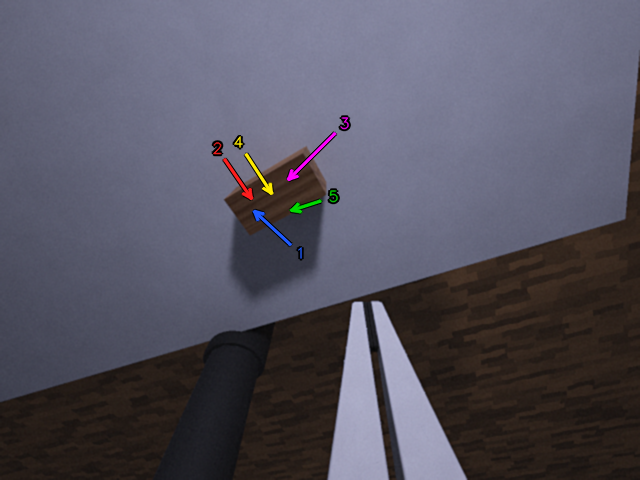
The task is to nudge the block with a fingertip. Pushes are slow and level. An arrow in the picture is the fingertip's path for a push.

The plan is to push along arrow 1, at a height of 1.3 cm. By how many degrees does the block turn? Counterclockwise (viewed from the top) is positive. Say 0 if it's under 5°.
-15
